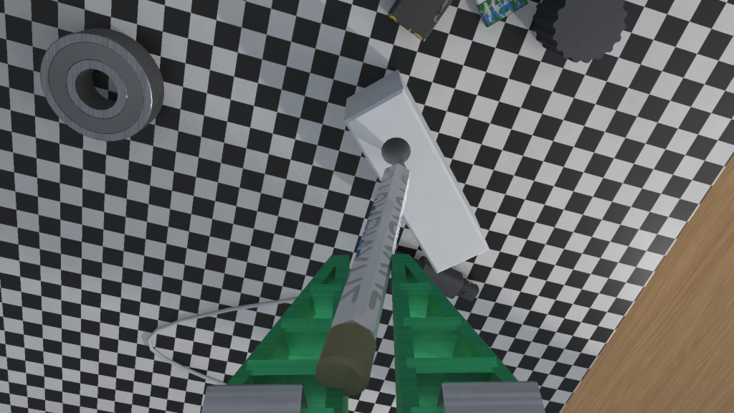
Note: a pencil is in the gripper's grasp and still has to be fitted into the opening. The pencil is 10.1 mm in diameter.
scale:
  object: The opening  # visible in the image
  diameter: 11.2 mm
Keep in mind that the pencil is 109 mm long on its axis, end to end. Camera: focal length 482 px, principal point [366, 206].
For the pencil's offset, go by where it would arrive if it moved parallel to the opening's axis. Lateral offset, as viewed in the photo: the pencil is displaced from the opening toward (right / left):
Right

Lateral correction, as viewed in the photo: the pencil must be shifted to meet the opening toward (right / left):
Left

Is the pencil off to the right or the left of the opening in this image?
The right

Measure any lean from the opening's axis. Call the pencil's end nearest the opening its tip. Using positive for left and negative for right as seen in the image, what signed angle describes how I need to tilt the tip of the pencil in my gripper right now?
10°

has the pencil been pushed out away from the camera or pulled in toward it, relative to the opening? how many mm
pushed out away from the camera, 3.7 mm

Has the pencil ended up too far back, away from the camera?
Yes
